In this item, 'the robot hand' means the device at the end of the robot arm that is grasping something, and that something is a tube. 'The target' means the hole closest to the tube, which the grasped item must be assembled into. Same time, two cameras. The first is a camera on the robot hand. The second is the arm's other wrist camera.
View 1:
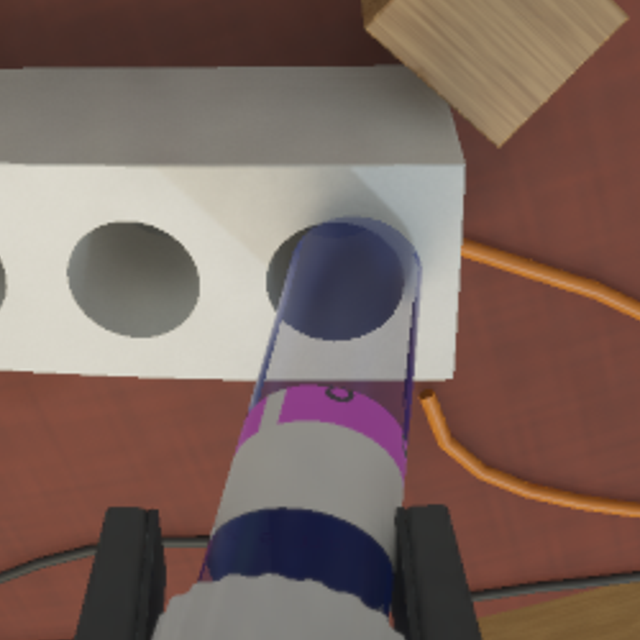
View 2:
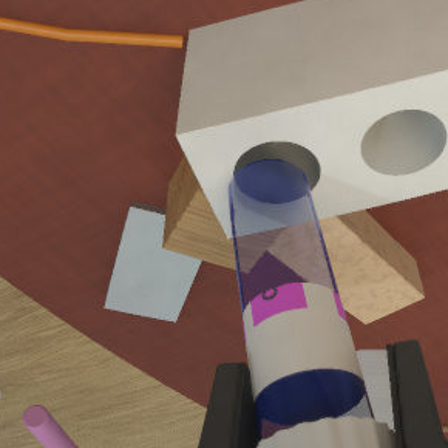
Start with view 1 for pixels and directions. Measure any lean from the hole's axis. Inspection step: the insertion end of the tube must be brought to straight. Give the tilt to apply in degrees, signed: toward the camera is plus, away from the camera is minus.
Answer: -4°
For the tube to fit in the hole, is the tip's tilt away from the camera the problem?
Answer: No
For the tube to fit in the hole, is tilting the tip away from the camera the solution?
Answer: Yes
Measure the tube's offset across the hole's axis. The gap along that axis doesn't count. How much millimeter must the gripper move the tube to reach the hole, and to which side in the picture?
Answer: 3.9 mm to the left
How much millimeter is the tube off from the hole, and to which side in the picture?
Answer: 3.9 mm to the right
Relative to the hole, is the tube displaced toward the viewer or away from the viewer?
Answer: Toward the viewer
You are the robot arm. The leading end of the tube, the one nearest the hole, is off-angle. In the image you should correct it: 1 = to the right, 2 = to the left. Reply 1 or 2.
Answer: 2
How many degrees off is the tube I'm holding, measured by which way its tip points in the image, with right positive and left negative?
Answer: 6°
